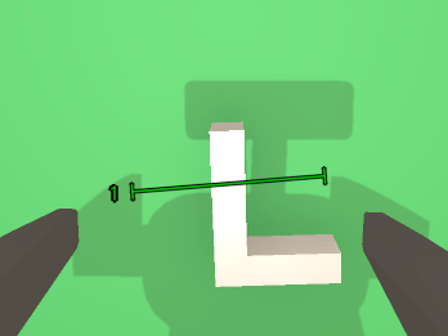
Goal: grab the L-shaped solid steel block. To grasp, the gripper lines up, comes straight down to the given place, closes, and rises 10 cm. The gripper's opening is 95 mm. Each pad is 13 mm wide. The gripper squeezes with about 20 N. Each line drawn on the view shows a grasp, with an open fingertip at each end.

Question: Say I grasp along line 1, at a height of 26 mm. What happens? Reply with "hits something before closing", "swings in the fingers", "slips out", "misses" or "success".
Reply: misses
